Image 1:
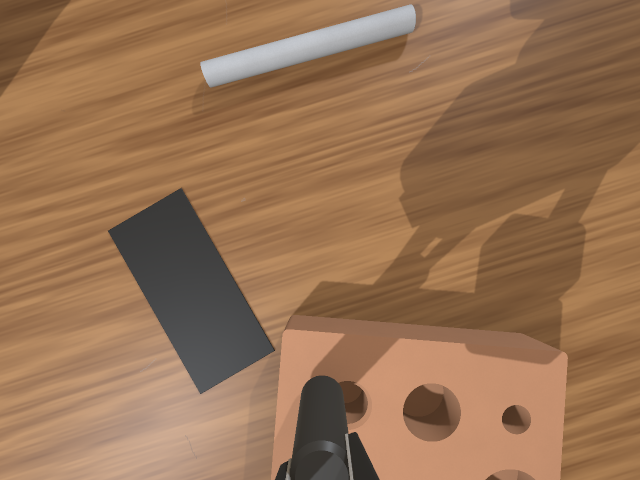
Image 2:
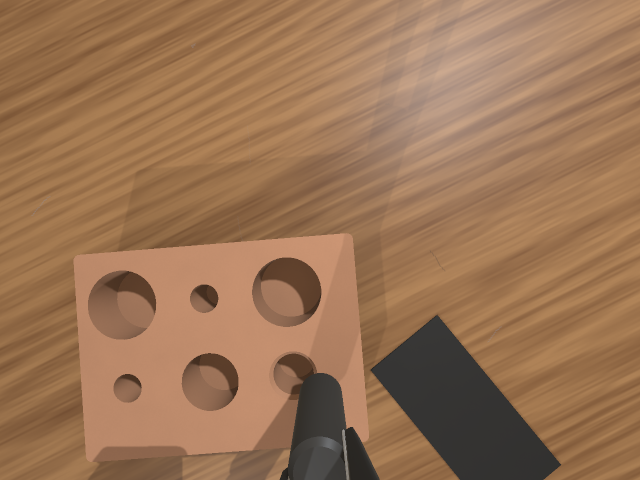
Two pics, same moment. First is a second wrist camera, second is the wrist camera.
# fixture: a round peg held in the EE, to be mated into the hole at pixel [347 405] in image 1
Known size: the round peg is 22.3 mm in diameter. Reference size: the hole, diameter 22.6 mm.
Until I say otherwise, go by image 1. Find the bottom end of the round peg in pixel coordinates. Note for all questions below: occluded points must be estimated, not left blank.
[322, 394]

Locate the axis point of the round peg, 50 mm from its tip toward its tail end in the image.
[321, 468]

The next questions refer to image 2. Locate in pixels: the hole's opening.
[293, 375]

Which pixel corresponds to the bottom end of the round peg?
[320, 392]

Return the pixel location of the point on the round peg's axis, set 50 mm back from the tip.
[319, 465]

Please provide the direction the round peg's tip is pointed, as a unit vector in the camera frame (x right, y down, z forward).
[0.01, 0.02, 1.00]

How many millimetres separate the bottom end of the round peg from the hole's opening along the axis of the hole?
5.5 mm

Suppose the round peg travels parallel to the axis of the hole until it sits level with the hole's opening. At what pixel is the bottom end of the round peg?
[320, 387]

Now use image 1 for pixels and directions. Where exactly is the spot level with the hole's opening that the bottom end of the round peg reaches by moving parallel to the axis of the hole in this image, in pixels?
[322, 389]

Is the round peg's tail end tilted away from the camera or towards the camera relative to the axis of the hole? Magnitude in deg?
0°

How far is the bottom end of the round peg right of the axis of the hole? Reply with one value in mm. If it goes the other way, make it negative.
-13.3

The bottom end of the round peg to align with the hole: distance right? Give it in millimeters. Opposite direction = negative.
13.3

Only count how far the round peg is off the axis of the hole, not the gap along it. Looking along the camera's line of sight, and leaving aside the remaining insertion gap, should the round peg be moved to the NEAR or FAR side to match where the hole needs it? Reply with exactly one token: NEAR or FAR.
FAR
